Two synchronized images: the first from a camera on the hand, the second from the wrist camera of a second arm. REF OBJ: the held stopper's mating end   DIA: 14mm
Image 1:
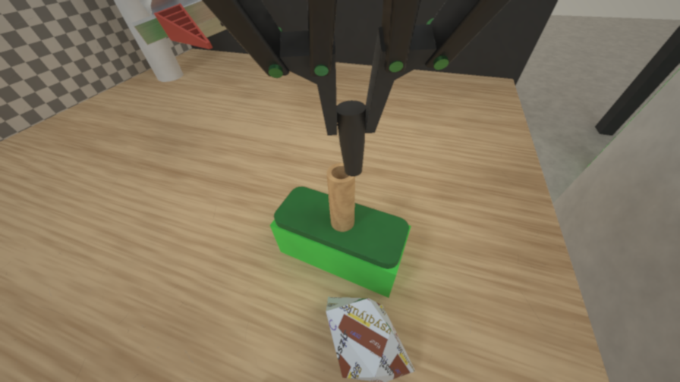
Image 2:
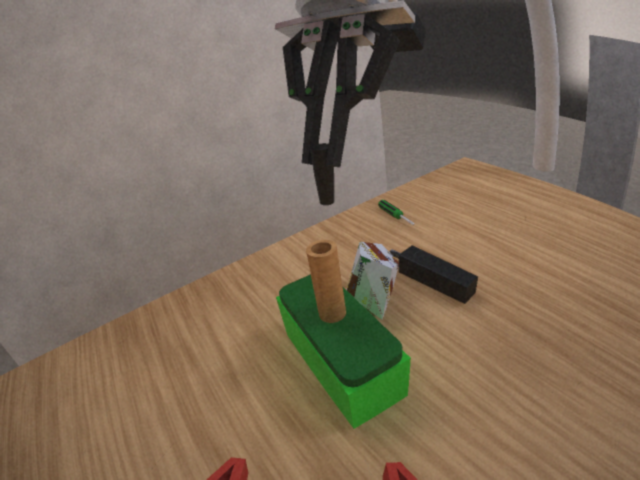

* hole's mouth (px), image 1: (340, 172)
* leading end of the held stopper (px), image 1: (353, 170)
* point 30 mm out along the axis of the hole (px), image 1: (339, 139)
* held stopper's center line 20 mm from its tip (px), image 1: (352, 144)
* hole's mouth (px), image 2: (321, 247)
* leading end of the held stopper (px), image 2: (327, 202)
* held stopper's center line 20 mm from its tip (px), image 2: (324, 176)
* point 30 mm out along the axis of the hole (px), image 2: (314, 209)
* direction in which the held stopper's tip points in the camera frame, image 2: [0.11, 0.83, 0.54]
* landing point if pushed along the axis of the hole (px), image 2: (331, 229)
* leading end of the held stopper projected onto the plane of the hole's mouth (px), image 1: (353, 195)

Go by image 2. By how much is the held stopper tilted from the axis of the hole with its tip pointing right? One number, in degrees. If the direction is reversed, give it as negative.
-2

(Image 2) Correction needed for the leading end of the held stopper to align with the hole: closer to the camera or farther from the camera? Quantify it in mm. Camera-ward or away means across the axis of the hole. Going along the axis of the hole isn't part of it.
23.0 mm closer

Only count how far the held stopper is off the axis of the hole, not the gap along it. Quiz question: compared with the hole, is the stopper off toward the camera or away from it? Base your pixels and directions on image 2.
Away from it

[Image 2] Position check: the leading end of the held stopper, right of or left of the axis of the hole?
right

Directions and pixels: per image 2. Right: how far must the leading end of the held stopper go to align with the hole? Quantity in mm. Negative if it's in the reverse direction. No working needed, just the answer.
-9.2
